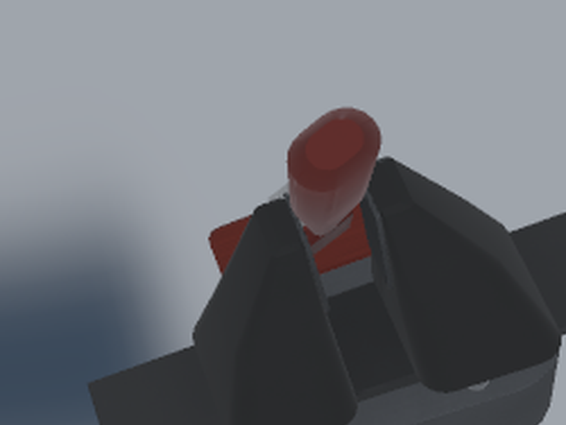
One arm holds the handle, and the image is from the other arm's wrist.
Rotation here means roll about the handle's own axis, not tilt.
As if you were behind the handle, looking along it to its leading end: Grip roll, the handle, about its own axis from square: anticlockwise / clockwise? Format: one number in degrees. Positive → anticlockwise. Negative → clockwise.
-18
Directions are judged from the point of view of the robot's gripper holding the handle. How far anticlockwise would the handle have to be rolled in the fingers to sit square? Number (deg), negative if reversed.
18
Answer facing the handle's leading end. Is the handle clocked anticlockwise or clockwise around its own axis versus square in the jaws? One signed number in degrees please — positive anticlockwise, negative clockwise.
18
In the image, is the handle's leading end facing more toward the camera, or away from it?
toward
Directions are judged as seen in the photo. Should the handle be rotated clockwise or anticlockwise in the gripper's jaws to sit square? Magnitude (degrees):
18° clockwise
